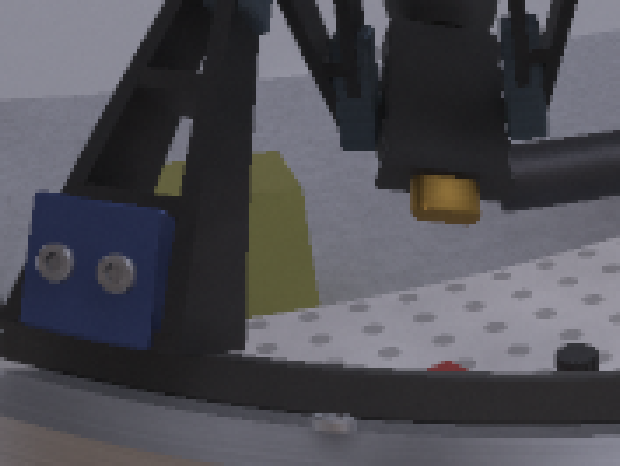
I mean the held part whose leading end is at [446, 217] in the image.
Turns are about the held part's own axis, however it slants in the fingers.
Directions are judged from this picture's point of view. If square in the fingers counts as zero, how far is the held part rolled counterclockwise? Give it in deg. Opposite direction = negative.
-18.0
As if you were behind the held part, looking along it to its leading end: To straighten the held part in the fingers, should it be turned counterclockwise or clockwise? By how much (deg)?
Clockwise, 18.0°
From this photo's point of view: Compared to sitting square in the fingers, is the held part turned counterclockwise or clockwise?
Clockwise
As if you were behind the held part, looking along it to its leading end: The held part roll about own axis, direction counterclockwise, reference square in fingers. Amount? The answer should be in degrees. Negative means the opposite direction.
+18.0
